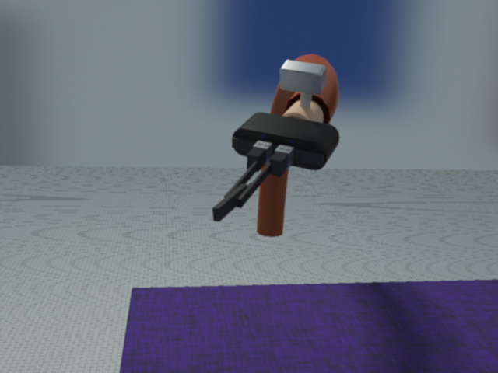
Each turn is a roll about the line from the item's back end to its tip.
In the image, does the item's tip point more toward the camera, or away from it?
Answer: Toward
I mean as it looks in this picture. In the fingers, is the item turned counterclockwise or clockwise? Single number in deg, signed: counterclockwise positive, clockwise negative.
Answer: 7
